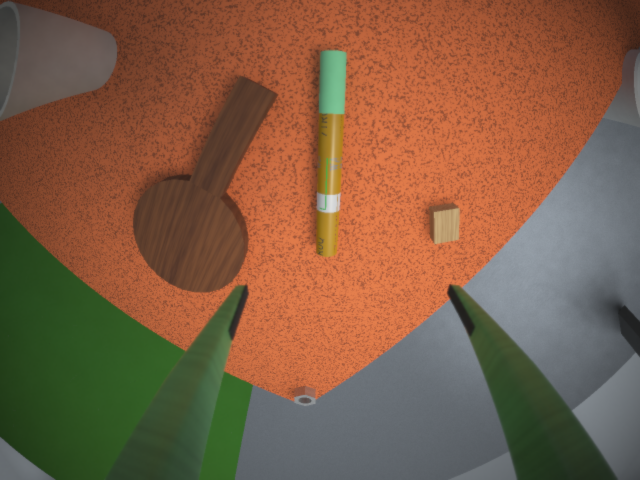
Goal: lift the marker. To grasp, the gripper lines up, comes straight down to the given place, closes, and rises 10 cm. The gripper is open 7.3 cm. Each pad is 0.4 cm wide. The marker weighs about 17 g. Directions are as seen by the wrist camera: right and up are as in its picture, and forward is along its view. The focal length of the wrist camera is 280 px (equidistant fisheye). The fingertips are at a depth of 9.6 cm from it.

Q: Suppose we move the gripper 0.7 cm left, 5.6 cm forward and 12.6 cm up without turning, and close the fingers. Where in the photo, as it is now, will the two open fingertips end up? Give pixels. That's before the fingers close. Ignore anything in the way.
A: [269, 68] and [384, 69]

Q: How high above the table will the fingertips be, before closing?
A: 0.6 cm

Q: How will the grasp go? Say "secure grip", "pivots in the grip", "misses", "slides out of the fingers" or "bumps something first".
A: secure grip

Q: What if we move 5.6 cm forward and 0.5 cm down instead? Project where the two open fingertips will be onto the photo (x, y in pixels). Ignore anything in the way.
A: [274, 280] and [404, 280]

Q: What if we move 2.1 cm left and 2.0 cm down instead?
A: [198, 336] and [391, 343]

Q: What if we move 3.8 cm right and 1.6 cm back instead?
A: [361, 299] and [547, 288]

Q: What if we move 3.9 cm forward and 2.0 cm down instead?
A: [269, 313] and [412, 313]
